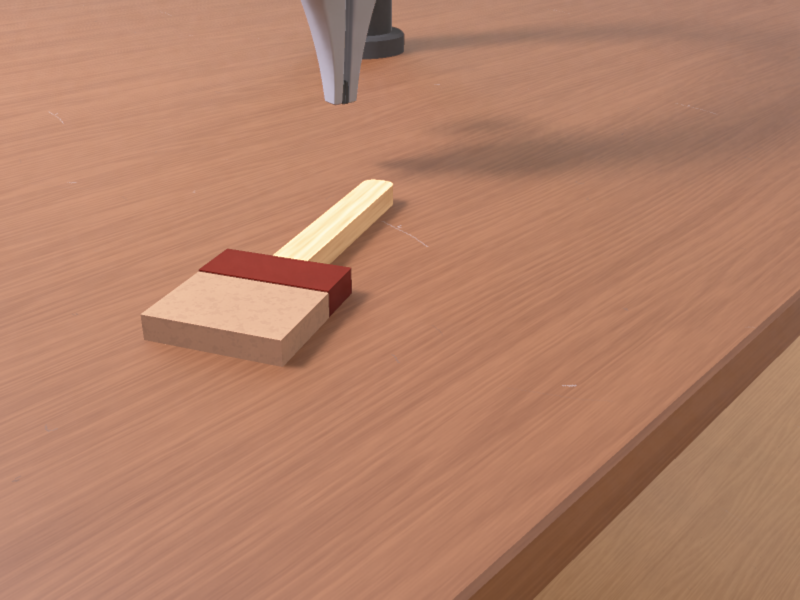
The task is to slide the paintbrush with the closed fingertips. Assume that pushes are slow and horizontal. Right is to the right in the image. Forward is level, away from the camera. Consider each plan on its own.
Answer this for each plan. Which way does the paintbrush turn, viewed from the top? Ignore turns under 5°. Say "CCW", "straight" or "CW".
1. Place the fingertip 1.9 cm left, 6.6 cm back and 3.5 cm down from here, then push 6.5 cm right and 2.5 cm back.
CW
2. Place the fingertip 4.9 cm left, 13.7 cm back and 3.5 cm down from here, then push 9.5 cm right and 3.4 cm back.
CW
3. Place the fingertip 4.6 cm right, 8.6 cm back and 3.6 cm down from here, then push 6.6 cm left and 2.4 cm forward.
CCW
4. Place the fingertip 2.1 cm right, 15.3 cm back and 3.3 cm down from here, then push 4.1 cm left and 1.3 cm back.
CCW
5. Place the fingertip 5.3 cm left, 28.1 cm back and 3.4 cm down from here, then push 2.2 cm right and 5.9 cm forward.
straight
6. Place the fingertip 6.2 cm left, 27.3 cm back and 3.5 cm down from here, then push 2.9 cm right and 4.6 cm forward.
straight
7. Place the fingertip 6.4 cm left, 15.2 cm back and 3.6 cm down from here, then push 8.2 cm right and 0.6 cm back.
CW
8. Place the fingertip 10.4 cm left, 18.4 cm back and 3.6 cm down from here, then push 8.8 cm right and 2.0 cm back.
CCW
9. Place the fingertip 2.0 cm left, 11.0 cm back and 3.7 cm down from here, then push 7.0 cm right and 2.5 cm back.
CW
